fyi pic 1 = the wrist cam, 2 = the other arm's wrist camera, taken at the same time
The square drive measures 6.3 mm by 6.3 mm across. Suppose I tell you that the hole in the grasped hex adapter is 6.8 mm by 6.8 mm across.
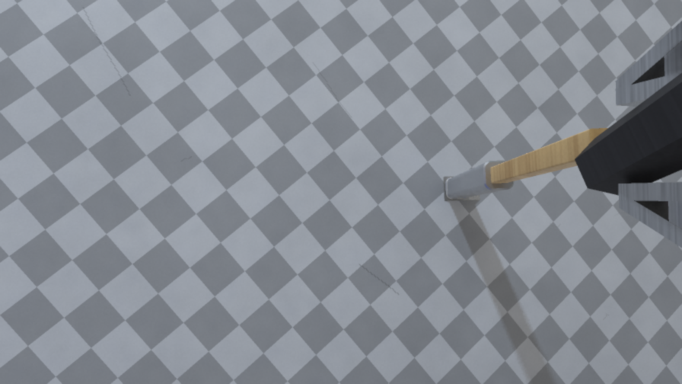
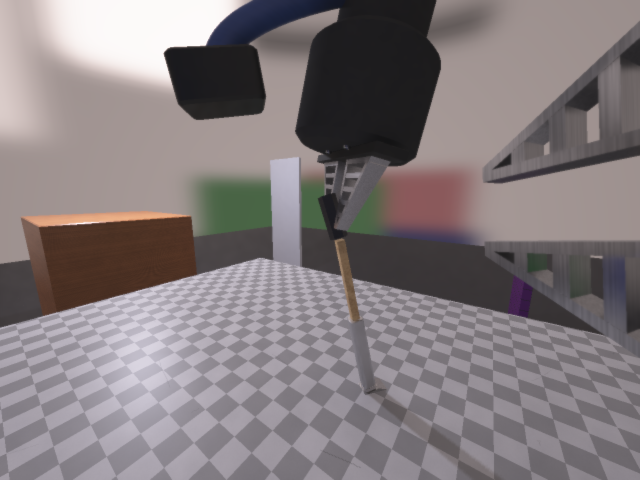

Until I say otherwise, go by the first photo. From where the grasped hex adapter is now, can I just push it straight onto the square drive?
Not yet. Swing the grasped hex adapter's back end 12° down in the image, pivoting on its leading end. Twist it 13° clockwise, as seen from its back end. Move the grasped hex adapter 5.3 mm up in the image and 3.3 mm farther from the camera. Then guide it straight on.
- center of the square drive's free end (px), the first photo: (604,142)
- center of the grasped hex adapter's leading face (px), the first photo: (606,167)
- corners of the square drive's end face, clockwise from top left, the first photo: (589,128), (618,127), (620,155), (591,156)
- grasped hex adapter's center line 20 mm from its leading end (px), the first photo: (673,128)
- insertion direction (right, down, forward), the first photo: [0.05, 0.06, 1.00]
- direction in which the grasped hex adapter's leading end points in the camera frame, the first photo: [0.09, 0.26, 0.96]
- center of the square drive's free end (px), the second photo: (339,240)
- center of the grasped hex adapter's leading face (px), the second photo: (339,238)
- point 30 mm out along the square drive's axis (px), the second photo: (331,201)
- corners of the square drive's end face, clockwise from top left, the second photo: (334,240), (341,238), (345,239), (337,242)
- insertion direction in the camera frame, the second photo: [0.21, 0.95, 0.24]
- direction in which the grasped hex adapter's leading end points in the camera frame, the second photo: [0.29, 0.95, 0.06]
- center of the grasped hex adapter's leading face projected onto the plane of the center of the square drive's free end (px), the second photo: (340,242)
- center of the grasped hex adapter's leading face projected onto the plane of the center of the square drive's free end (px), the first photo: (597,169)
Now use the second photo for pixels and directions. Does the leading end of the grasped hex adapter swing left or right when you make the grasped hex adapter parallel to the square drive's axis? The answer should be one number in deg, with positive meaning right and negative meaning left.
-5
